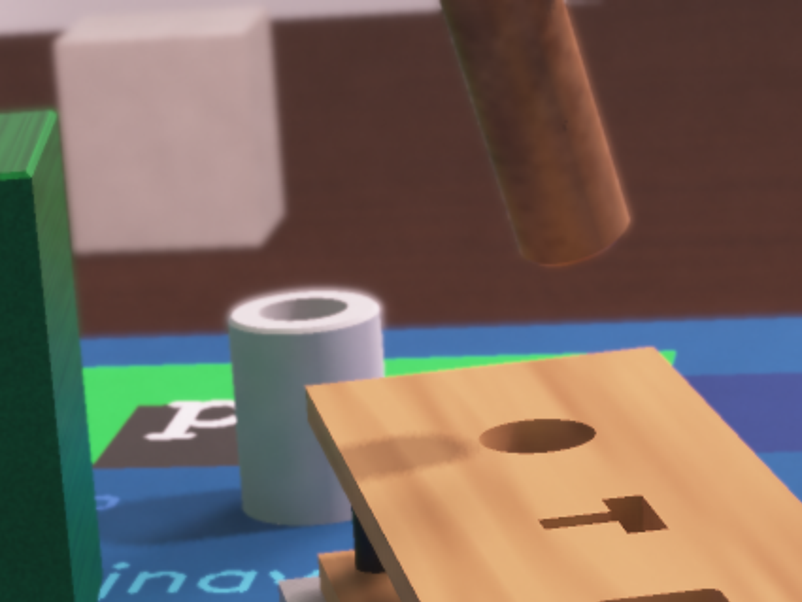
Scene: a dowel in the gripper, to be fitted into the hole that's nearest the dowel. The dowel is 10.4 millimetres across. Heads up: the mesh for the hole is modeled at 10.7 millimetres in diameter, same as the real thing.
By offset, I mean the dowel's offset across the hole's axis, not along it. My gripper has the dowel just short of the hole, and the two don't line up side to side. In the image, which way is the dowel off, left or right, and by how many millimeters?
Right, 4.4 mm
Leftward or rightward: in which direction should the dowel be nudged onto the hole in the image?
Leftward
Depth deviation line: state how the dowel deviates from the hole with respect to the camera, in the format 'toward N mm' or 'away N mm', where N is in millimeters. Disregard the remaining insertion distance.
away 3.6 mm
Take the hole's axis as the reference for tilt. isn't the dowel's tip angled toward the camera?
no
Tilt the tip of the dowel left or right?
Left
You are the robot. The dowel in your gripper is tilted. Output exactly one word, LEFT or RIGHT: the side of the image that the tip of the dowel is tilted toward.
RIGHT
